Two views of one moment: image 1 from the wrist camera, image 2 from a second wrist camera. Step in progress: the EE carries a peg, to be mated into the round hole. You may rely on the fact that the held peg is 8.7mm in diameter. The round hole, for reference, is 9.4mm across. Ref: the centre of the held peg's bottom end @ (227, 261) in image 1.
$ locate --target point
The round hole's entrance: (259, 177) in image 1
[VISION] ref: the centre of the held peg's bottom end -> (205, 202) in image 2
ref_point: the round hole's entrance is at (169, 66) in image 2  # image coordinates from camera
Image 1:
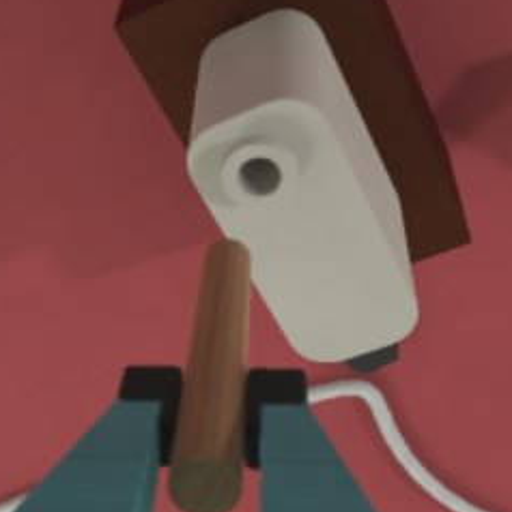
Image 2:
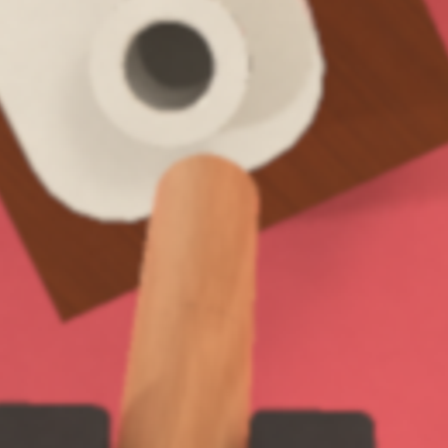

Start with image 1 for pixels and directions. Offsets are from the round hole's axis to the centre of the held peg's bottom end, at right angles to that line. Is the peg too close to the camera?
Yes.
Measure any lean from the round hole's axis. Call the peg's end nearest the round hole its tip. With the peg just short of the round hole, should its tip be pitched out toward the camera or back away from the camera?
Out toward the camera
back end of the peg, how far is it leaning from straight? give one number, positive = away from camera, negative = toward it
-14°
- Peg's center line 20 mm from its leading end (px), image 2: (195, 305)
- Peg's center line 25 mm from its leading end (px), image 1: (221, 321)
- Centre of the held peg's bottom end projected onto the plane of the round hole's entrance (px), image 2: (218, 141)
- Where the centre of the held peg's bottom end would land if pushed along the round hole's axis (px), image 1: (235, 146)
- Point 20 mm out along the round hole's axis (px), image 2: (158, 86)
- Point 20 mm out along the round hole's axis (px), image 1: (257, 230)
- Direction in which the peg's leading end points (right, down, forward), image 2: [0.05, -0.44, 0.90]
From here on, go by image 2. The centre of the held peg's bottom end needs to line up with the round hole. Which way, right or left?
Left
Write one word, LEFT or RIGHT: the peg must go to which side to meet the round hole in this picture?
LEFT
